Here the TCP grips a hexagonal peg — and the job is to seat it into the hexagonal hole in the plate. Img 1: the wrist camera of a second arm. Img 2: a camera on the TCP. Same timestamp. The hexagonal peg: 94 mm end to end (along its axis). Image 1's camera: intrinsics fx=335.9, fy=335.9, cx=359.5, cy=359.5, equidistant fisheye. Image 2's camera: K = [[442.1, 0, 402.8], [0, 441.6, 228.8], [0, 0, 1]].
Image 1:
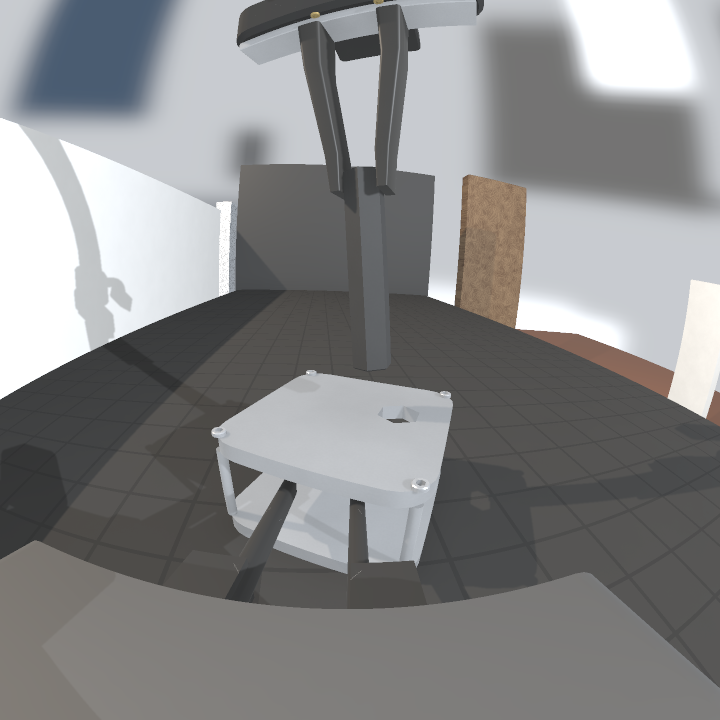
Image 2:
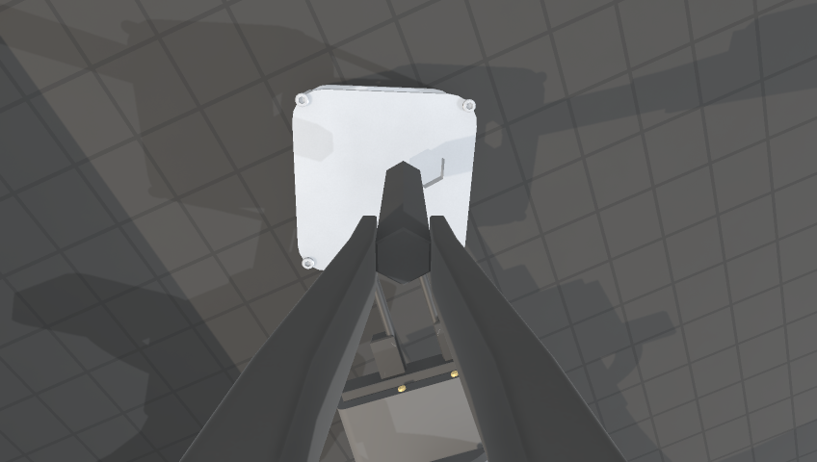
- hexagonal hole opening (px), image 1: [398, 413]
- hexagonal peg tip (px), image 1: [372, 366]
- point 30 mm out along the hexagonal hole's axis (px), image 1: [404, 356]
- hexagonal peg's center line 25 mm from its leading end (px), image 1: [370, 315]
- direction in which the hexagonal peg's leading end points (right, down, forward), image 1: [0.05, 0.97, 0.25]
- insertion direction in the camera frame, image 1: [-0.05, 0.96, 0.28]
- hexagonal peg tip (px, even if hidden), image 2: [403, 179]
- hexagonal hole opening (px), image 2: [426, 168]
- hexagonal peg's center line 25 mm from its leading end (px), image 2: [403, 193]
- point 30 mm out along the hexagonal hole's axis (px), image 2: [436, 182]
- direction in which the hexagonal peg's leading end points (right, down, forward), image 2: [0.00, -0.35, 0.93]
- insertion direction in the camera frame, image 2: [-0.10, -0.35, 0.93]
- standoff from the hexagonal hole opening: 22.8 mm
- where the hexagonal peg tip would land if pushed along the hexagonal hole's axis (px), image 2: [398, 169]
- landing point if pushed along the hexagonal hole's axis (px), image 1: [369, 409]
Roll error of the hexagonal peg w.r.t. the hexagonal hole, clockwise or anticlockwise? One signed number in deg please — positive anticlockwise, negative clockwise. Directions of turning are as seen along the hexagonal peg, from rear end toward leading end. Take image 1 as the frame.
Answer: +2
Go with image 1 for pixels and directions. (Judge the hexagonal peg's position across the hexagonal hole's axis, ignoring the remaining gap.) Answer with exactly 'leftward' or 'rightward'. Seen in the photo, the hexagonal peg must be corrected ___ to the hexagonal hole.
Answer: rightward
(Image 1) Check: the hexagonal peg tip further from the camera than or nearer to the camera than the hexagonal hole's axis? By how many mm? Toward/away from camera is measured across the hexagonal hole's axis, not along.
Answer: 3.0 mm further
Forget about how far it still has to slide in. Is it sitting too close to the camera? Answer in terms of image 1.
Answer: No
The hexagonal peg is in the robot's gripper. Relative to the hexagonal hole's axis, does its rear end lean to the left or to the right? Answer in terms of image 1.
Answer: left
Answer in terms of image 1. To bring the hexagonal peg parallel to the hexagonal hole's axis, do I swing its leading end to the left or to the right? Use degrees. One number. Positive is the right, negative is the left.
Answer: -6
